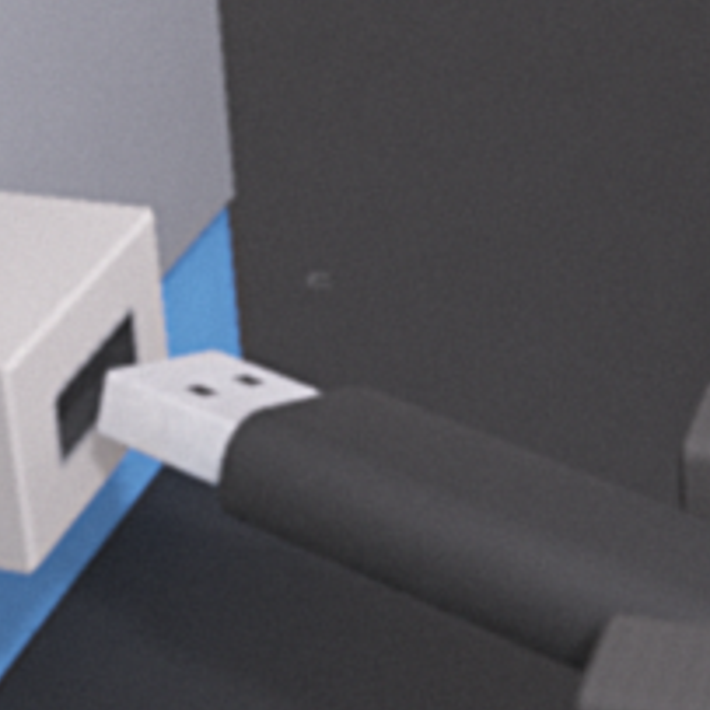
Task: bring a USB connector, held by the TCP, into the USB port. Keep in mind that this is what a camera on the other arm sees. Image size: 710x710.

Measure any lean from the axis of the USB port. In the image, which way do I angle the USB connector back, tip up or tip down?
Tip down
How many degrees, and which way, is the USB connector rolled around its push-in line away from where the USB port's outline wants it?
19° clockwise.
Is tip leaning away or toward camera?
away
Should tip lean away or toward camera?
toward
